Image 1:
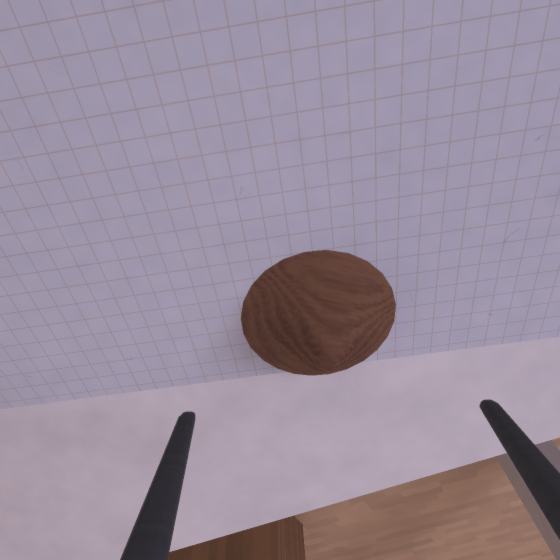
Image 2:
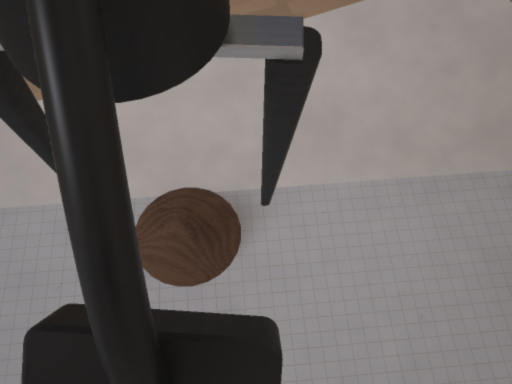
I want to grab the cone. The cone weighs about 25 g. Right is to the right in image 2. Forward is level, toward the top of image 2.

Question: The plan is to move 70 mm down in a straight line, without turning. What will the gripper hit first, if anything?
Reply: The table
